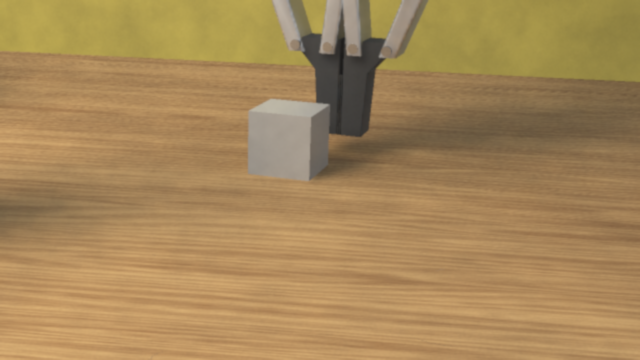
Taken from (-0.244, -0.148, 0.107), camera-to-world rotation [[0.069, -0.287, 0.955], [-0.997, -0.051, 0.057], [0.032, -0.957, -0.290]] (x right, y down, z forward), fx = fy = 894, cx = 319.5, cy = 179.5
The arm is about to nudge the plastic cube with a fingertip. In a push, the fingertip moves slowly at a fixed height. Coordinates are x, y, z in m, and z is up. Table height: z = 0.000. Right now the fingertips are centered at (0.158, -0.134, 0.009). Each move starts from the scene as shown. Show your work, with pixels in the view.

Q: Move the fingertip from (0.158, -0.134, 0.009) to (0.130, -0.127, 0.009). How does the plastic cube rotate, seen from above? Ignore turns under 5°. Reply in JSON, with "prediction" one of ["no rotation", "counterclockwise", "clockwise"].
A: Center of mass: (289, 138)
Path: (343, 131) to (324, 146)
Looking along the push, its line passes 0.013 m left of the center of mass.
Pushing on the left turns it clockwise.
Answer: {"prediction": "clockwise"}

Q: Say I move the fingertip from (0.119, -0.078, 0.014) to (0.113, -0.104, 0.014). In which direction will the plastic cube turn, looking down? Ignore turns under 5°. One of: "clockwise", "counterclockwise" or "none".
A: Center of mass: (289, 138)
Path: (207, 135) to (267, 141)
Looking along the push, its line passes 0.012 m right of the center of mass.
Pushing on the right turns it counterclockwise.
Answer: counterclockwise

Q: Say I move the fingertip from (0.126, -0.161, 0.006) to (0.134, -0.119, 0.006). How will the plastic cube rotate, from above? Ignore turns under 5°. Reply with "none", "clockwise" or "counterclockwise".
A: Center of mass: (289, 138)
Path: (403, 160) to (307, 150)
Looking along the push, its line passes 0.012 m right of the center of mass.
Pushing on the right turns it counterclockwise.
Answer: counterclockwise

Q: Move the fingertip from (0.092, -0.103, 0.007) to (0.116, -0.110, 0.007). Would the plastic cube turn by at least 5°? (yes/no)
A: Center of mass: (289, 138)
Path: (256, 172) to (282, 157)
The line of the push goes through the center of mass.
That leaves almost no lever to turn it.
Answer: no

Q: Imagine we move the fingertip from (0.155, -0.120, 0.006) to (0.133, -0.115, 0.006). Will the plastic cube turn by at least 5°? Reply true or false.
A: Center of mass: (289, 138)
Path: (312, 138) to (297, 149)
The line of the push goes through the center of mass.
That leaves almost no lever to turn it.
Answer: false

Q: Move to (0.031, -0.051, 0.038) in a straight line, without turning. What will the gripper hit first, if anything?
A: Path of the gripper's tip: (343, 131) to (74, 124)
Height above the table: 0.009 m to 0.038 m
After 0.019 m, a finger hits the plastic cube at (291, 100).
Answer: The plastic cube

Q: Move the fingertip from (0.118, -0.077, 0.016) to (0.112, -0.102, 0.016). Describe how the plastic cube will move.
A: Center of mass: (289, 138)
Path: (204, 131) to (261, 137)
Looking along the push, its line passes 0.013 m right of the center of mass.
Pushing on the right turns it counterclockwise.
Answer: It slides, and turns counterclockwise by about 30° (seen from above).
